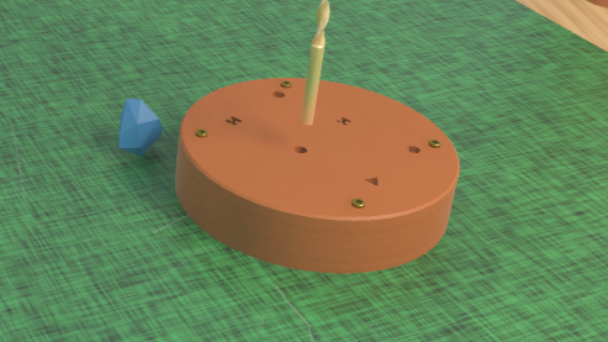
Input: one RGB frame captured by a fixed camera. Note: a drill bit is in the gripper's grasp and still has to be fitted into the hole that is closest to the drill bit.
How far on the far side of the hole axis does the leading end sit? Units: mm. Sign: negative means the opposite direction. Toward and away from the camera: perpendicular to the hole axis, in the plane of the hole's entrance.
-0.4
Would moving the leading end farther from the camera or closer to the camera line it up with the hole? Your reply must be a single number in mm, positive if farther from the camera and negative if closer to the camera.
0.4
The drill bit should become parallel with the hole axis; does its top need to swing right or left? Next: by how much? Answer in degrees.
0 deg
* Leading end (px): (306, 123)
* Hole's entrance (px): (300, 149)
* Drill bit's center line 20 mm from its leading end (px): (313, 71)
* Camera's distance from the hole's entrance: 40.8 cm
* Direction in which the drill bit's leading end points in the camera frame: [-0.08, 0.88, 0.46]
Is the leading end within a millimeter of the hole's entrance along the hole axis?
No
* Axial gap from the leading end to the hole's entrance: 11.0 mm
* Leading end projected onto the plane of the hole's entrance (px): (302, 150)
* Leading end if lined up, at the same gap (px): (304, 122)
